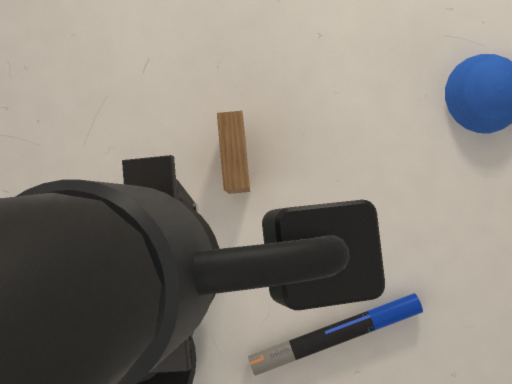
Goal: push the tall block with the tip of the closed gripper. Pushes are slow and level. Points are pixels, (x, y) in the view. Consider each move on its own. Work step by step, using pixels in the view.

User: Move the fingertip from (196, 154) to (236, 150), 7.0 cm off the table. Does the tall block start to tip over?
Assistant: Center of mass: (235, 155)
The push is 7.0 cm up, and the edge of the base is 0.9 cm past the center of mass.
Tipping takes table friction over about 0.1, and most tables have more.
Answer: Yes.

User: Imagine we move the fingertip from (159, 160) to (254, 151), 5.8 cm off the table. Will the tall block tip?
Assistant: Center of mass: (235, 155)
The push is 5.8 cm up, and the edge of the base is 0.9 cm past the center of mass.
Tipping takes table friction over about 0.2, and most tables have more.
Answer: Yes
